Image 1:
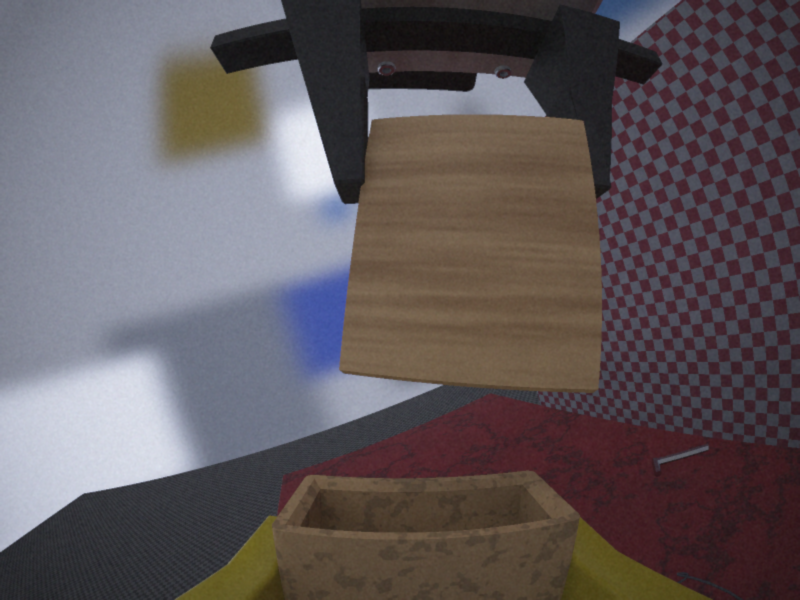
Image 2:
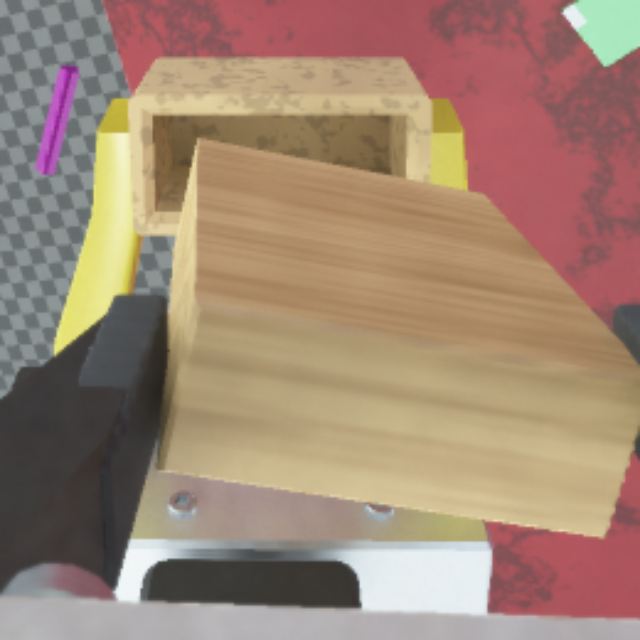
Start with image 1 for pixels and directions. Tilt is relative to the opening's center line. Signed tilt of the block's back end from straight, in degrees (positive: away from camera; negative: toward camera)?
+3°
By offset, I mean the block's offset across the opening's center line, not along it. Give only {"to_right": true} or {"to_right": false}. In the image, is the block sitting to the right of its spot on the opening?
{"to_right": true}
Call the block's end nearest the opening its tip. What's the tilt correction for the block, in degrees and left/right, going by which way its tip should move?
5° right
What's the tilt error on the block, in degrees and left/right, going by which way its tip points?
5° left
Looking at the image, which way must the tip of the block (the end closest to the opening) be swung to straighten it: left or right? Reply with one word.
right
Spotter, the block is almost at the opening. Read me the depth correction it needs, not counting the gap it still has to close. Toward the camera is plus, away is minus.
+1.4 mm
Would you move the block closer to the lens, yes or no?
Yes
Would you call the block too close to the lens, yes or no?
No
